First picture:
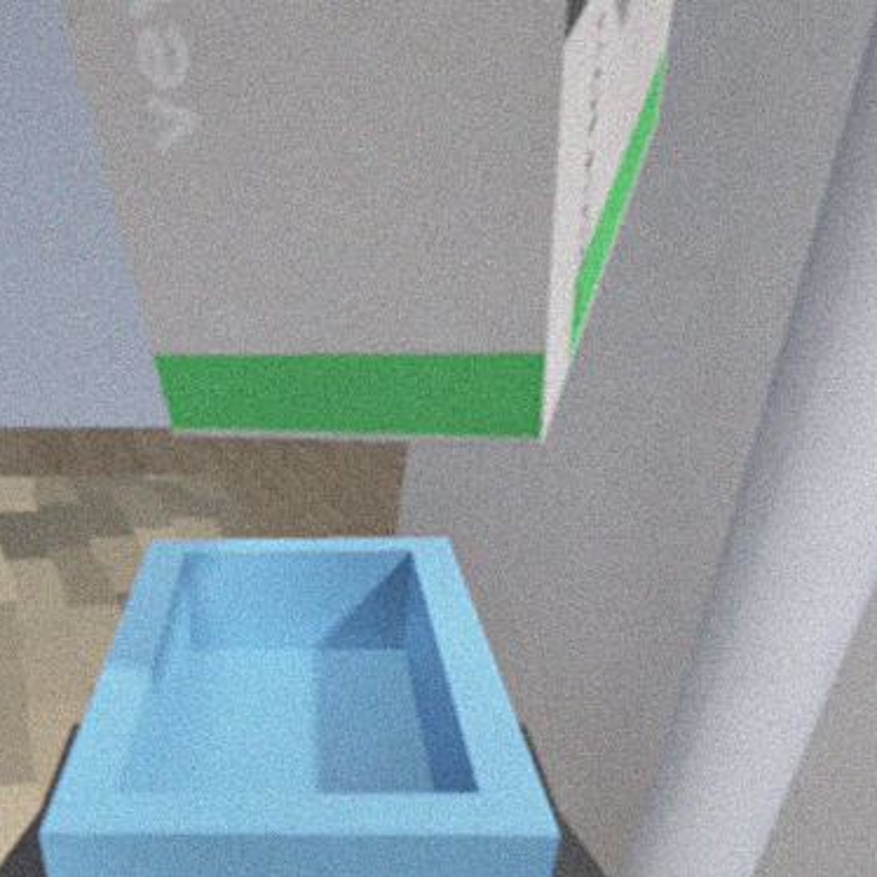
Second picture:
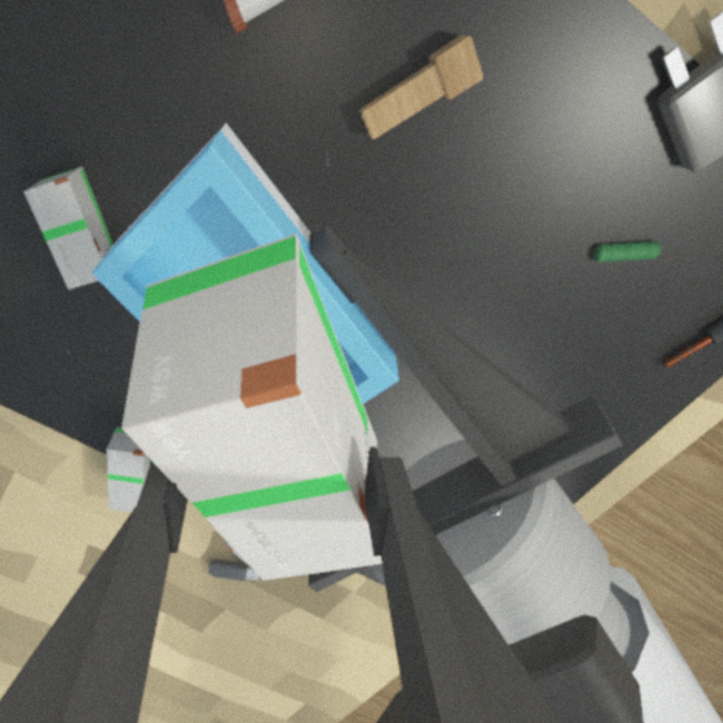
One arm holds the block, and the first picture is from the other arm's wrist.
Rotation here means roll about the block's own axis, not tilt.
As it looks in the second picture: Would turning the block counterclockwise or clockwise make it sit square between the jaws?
clockwise
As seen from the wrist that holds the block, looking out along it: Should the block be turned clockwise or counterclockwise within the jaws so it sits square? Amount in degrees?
clockwise, 21°
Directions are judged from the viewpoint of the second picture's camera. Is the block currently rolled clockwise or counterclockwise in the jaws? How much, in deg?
counterclockwise, 21°
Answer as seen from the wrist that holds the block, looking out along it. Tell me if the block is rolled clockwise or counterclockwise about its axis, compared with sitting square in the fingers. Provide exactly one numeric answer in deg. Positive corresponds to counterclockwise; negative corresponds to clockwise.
21
